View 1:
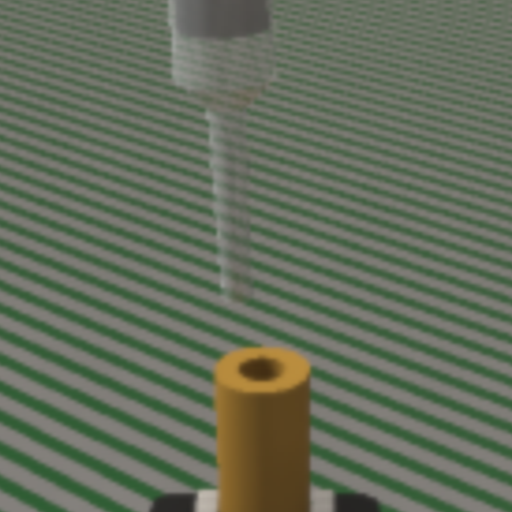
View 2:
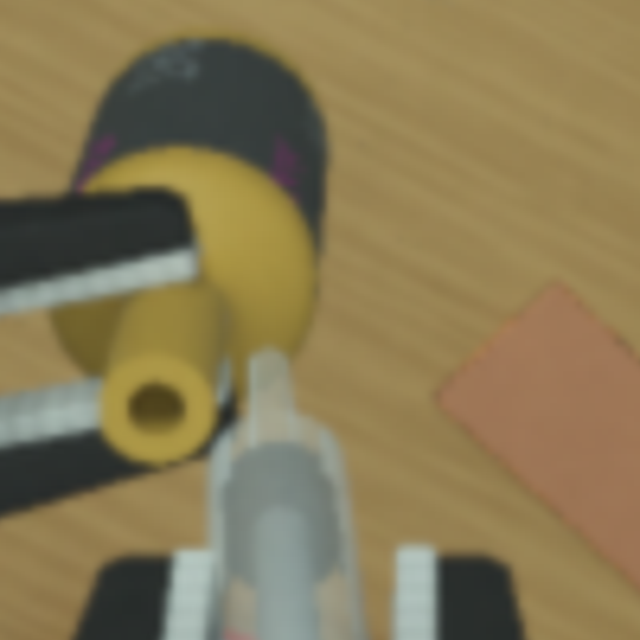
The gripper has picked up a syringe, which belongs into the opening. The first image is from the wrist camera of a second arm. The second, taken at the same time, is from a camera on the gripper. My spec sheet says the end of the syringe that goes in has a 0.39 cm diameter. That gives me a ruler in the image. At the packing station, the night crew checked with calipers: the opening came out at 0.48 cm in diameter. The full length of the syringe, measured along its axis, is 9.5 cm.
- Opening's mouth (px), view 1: [262, 369]
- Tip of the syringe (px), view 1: [237, 297]
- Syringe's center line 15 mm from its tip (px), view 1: [229, 159]
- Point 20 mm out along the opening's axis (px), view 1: [258, 183]
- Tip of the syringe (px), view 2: [268, 367]
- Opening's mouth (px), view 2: [156, 409]
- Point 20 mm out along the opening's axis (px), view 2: [135, 513]
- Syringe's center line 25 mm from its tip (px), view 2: [277, 483]
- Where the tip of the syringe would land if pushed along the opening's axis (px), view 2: [270, 353]
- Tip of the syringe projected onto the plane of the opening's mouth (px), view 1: [237, 322]
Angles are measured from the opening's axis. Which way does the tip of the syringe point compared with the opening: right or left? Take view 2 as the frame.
Left
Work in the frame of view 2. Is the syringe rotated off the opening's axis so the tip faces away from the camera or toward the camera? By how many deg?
3° away
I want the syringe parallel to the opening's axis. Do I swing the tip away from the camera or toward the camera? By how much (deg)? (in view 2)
3° toward
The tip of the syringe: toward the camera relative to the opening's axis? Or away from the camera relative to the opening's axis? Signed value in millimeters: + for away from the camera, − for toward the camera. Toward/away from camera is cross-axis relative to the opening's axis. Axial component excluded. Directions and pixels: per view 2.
-6
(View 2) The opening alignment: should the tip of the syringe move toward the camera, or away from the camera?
Away
